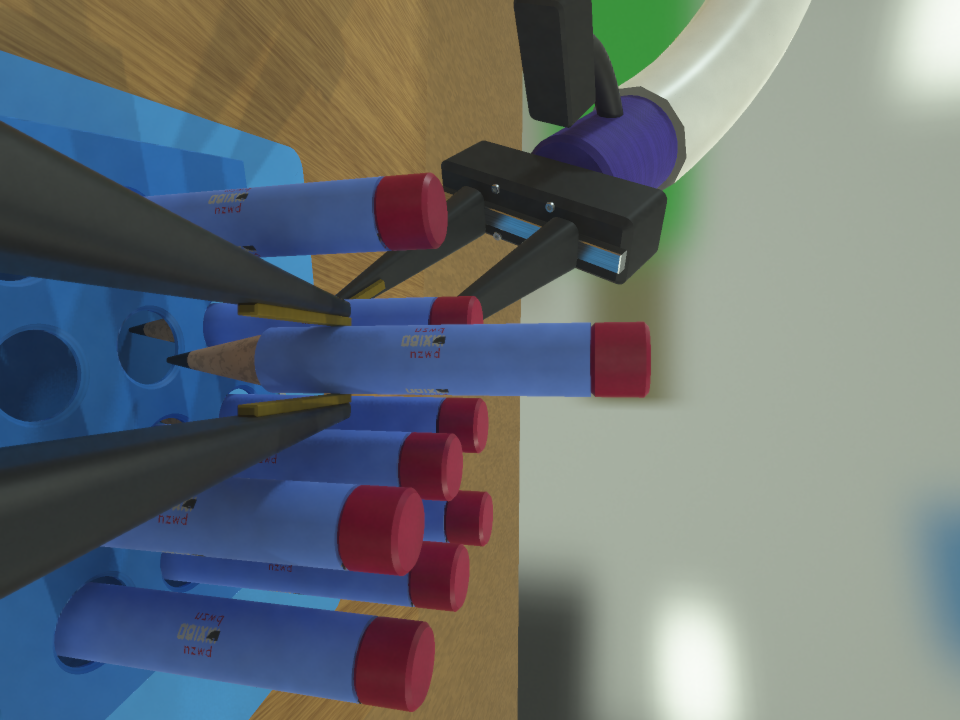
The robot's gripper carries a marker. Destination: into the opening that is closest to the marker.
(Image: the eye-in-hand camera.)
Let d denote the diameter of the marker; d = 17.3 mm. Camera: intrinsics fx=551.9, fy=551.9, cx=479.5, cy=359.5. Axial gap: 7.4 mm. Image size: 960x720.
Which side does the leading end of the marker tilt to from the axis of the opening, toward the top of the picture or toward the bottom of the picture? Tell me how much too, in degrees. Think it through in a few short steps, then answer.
Leading end at [168, 360]
50 mm back along its center line: [334, 360]
If it were straight, that would be at [332, 360]
The difference has a component of 0.1 px toward the top of the picture
At about 3.89 px/mm, that's 0.1 / 3.89 = 0.0 mm
Its rear end leans asin(0.0 / 50) = 0° that way
=> 0°
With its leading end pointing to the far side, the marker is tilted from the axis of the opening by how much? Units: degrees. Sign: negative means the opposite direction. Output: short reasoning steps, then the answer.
Leading end at [168, 360]
50 mm back along its center line: [334, 360]
If it were straight, that would be at [332, 360]
The difference has a component of 2.0 px to the far side
At about 1.92 px/mm, that's 2.0 / 1.92 = 1.0 mm
Its rear end leans asin(1.0 / 50) = 1° that way, so its leading end points to the near side
=> -1
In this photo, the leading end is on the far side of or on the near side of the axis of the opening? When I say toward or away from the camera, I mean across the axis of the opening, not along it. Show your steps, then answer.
Leading end at [168, 360], opening at [153, 347]
Gap along the axis ≈ 7.4 mm
Pushed straight in, it lands at [146, 360]
Its miss has a component of 6.5 px to the near side
Scale that way ≈ 2.89 px/mm
Offset = 6.5 / 2.89 = 2.2 mm
=> Near side
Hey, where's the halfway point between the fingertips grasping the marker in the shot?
[344, 359]
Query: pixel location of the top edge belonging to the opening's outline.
[152, 310]
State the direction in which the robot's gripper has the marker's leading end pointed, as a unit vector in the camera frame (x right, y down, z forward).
[-0.98, 0.00, 0.22]
